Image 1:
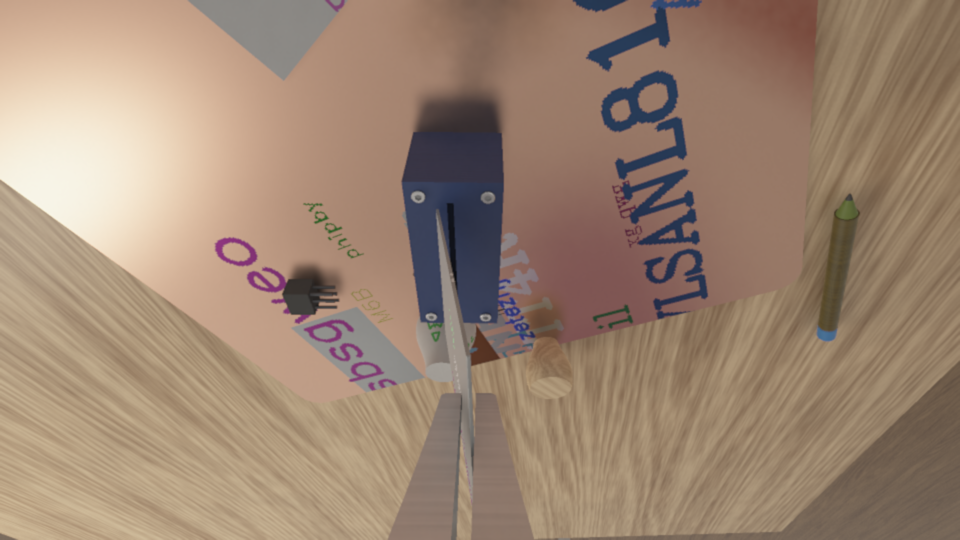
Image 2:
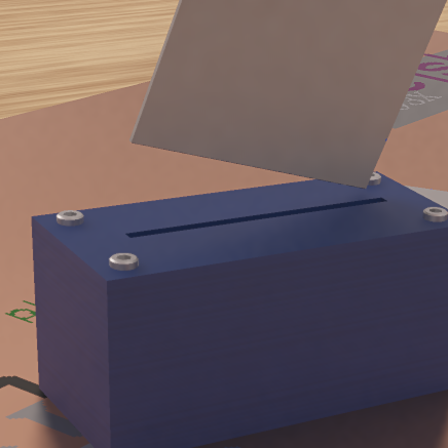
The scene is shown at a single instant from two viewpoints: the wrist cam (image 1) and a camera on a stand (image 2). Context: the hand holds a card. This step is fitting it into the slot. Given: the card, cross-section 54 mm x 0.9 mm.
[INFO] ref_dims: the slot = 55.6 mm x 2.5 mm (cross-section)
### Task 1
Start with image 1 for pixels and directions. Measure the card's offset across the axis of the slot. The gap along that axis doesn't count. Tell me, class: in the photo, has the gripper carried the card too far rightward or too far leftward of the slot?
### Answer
It has carried it too far leftward.

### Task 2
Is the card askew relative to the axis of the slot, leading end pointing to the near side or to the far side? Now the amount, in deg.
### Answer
17.9° to the far side

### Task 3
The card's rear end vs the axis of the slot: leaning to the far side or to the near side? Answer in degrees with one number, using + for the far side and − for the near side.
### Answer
-17.9
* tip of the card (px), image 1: [442, 275]
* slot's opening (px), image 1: [453, 259]
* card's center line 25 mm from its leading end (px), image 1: [448, 309]
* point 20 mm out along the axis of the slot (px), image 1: [450, 296]
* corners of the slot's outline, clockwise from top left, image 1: [446, 202], [453, 202], [458, 305], [452, 305]
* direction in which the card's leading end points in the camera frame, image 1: [-0.16, -0.47, 0.87]
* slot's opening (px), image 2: [262, 216]
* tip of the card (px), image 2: [254, 166]
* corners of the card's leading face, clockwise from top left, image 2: [135, 142], [358, 186], [360, 188], [137, 144]
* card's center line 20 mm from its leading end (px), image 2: [292, 70]
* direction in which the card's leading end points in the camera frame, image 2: [-0.39, 0.84, 0.38]
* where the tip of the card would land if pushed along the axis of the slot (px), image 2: [253, 210]
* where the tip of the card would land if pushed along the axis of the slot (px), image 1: [443, 259]

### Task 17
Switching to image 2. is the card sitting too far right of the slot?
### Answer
no

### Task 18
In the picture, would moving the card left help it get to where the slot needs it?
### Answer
No

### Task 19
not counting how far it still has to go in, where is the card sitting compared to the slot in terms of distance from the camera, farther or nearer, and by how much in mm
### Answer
farther, 3.3 mm

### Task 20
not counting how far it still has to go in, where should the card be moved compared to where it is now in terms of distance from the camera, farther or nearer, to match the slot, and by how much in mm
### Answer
nearer, 3.3 mm
